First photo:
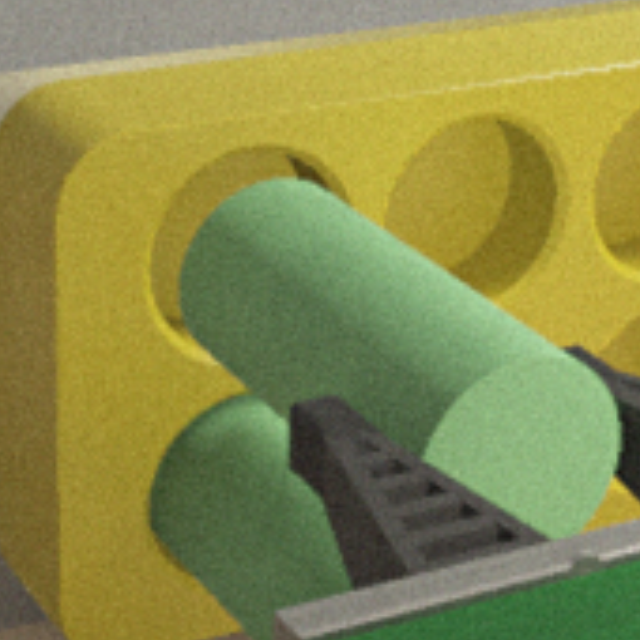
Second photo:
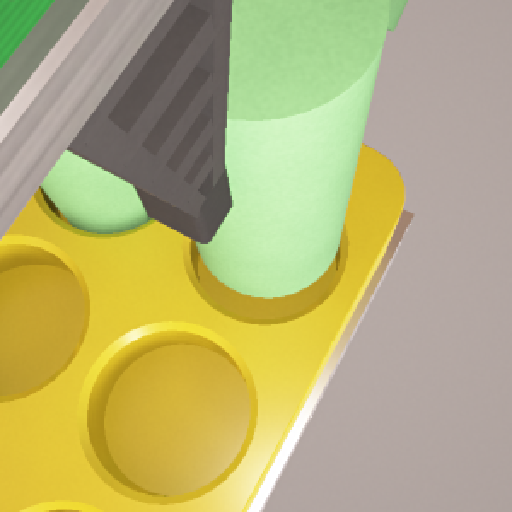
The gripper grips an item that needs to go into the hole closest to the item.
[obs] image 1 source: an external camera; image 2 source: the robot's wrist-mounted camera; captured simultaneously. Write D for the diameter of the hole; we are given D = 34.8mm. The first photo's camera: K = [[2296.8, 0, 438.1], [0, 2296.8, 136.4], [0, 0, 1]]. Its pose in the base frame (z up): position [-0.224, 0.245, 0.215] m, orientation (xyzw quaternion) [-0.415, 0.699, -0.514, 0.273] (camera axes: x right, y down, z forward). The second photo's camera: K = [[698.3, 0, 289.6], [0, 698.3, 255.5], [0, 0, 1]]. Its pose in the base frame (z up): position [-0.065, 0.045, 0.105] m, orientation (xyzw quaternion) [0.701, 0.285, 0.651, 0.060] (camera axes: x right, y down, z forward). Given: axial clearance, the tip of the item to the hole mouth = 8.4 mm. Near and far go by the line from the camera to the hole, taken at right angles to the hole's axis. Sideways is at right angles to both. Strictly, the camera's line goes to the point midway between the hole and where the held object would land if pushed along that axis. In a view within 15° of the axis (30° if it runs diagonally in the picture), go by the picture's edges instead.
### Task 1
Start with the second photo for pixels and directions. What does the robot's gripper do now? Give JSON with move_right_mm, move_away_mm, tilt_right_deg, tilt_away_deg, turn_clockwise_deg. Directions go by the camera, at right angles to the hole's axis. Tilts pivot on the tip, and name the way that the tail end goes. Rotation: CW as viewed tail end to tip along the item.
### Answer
{"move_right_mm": -0.8, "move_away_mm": -0.7, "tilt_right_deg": 0, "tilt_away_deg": 0, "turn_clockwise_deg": 0}
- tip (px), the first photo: (270, 273)
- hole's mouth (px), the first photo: (252, 256)
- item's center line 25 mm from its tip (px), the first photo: (345, 332)
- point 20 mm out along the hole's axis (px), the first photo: (309, 300)
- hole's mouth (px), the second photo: (265, 243)
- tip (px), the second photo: (268, 227)
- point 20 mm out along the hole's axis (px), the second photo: (263, 209)
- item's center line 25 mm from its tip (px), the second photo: (265, 178)
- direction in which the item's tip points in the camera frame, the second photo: [-0.01, 0.32, 0.95]
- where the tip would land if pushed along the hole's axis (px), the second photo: (268, 240)
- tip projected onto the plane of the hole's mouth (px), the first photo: (246, 255)
